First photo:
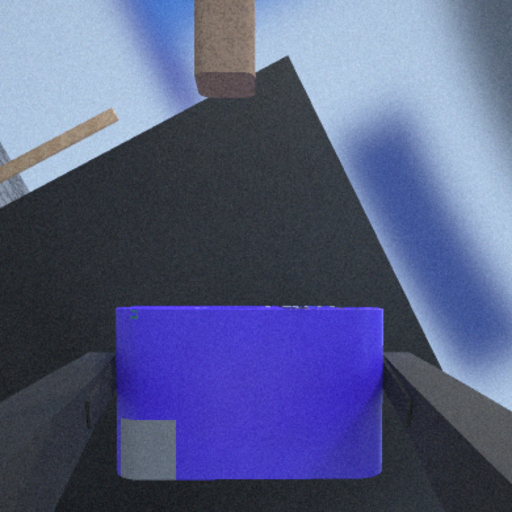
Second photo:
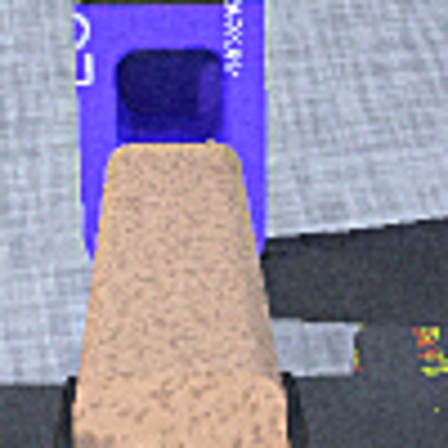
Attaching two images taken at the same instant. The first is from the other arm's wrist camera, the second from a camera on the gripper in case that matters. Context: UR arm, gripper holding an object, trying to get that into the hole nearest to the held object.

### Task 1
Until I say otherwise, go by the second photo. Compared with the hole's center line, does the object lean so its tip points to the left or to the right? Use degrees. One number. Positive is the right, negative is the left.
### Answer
0.2
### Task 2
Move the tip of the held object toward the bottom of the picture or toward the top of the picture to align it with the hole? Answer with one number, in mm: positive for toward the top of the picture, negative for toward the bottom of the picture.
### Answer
0.0
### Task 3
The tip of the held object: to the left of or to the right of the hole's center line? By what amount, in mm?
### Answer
left, 0.1 mm
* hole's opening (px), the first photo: (225, 307)
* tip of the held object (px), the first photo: (225, 85)
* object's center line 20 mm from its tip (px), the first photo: (225, 5)
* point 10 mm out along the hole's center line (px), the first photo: (225, 268)
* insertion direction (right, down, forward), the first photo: [0.00, 1.00, 0.04]
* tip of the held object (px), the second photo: (174, 208)
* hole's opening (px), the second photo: (171, 105)
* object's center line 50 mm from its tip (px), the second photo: (179, 372)
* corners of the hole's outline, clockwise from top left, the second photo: (113, 51), (225, 48), (227, 157), (117, 160)
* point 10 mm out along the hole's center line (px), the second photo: (172, 119)
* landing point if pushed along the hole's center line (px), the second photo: (170, 105)
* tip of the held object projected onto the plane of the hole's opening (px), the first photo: (225, 307)
